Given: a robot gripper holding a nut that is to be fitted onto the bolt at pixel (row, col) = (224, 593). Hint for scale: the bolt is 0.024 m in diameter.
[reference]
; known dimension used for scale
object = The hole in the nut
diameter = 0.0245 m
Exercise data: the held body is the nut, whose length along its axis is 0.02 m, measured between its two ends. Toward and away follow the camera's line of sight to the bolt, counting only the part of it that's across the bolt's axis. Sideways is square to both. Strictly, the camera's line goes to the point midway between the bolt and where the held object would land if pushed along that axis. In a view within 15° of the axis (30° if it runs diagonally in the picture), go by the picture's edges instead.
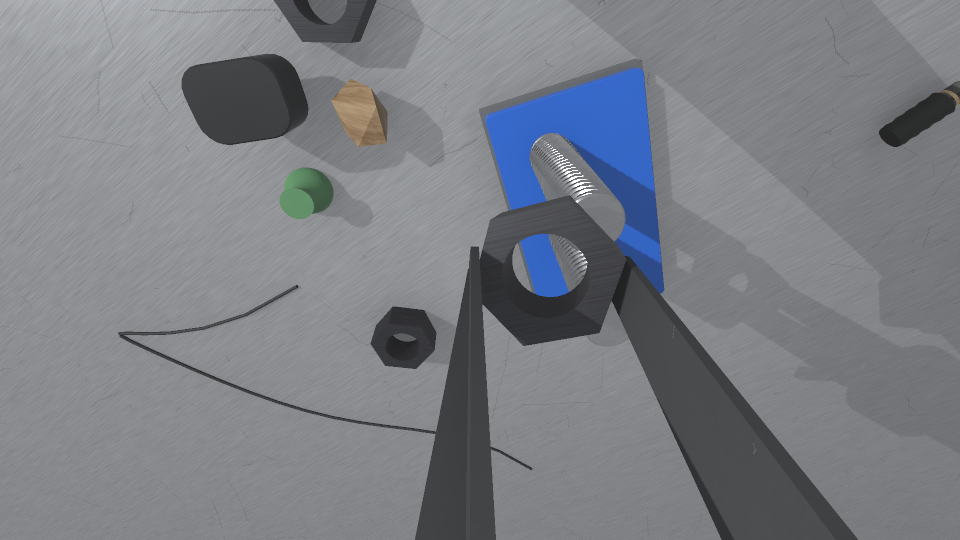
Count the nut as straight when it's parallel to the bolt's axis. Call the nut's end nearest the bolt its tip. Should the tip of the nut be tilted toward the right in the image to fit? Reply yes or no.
no

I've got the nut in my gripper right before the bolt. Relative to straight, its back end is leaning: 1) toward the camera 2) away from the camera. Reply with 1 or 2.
1

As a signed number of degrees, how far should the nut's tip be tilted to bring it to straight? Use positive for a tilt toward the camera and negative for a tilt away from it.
+21°

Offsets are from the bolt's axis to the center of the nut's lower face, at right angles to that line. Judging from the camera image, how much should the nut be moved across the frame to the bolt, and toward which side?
18.8 mm toward the right

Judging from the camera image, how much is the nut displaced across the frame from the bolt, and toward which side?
18.8 mm toward the left
